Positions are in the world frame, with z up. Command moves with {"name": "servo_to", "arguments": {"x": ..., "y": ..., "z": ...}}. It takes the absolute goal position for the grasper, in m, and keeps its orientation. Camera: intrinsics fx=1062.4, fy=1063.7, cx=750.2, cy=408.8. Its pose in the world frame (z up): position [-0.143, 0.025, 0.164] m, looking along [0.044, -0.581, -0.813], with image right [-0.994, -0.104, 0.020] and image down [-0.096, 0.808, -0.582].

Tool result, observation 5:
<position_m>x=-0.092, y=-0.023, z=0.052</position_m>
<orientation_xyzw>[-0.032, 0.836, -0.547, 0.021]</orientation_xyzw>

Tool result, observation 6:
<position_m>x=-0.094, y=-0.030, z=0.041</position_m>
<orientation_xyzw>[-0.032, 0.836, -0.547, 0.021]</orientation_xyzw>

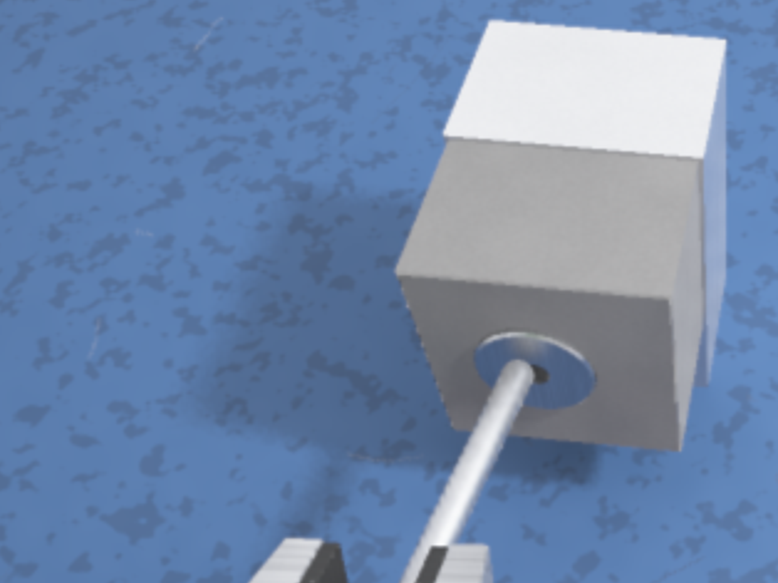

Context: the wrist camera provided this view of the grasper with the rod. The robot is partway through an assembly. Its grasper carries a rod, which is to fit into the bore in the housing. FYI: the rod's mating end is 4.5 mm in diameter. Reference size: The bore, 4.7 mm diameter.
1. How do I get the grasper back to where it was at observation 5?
{"name": "servo_to", "arguments": {"x": -0.092, "y": -0.023, "z": 0.052}}

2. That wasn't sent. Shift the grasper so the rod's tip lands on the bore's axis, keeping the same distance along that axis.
{"name": "servo_to", "arguments": {"x": -0.095, "y": -0.030, "z": 0.037}}

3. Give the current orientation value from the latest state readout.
[-0.032, 0.836, -0.547, 0.021]
